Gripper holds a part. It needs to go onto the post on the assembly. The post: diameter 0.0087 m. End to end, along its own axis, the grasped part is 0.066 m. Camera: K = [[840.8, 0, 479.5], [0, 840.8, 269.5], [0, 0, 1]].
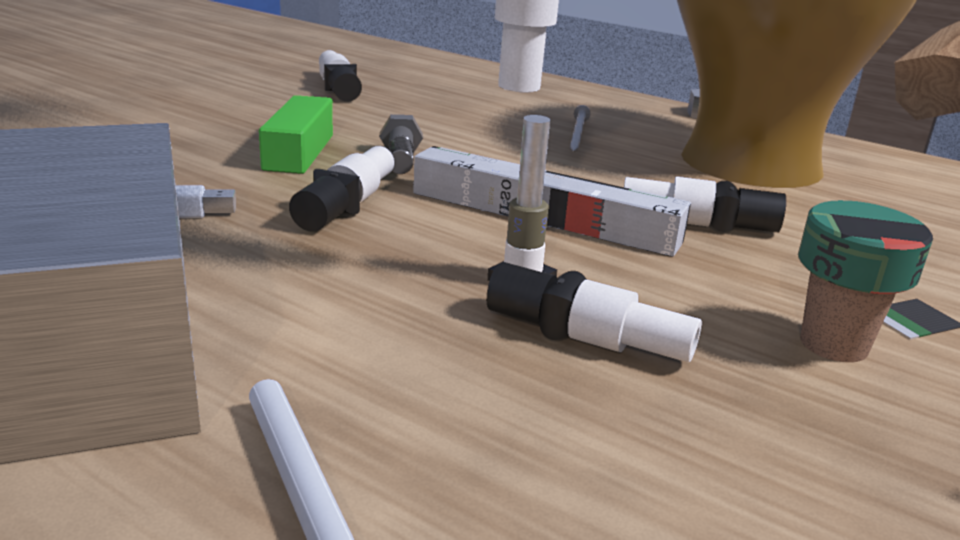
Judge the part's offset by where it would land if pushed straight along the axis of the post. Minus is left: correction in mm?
6.7 mm
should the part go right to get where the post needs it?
yes
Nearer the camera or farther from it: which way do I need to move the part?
Farther from it.
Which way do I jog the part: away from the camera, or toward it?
away
